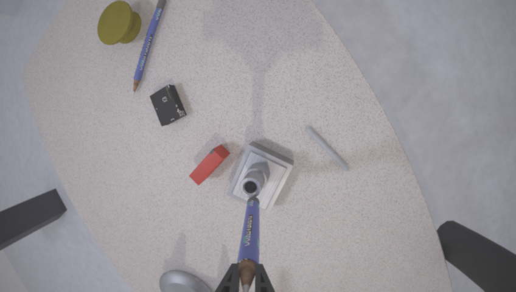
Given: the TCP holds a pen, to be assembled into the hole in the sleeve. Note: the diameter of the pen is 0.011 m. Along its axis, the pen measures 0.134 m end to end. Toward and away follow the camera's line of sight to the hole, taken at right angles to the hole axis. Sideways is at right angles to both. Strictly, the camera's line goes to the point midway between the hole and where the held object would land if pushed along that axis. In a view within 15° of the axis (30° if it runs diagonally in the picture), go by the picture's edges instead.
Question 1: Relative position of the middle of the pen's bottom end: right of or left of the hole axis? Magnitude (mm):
Right, 8.5 mm
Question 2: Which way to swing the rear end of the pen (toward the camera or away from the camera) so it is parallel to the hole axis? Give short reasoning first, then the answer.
If it were straight, the pen would be seen about 26° from end-on
It's seen about 17° from end-on
Its rear end leans 26 - 17 = 9° toward the camera, so its leading end points away from the camera
Final answer: Away
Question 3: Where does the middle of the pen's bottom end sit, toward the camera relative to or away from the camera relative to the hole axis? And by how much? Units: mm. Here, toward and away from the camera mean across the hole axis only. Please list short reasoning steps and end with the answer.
Leading end at [253, 202], hole at [250, 187]
Gap along the axis ≈ 2.1 mm
Pushed straight in, it lands at [253, 201]
Its miss has a component of 9.9 px away from the camera
Scale that way ≈ 1.01 px/mm
Offset = 9.9 / 1.01 = 9.8 mm
Final answer: Away, 9.8 mm
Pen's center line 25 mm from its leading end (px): [252, 210]
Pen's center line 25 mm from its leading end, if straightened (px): [247, 213]
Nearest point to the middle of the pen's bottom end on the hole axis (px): [249, 188]
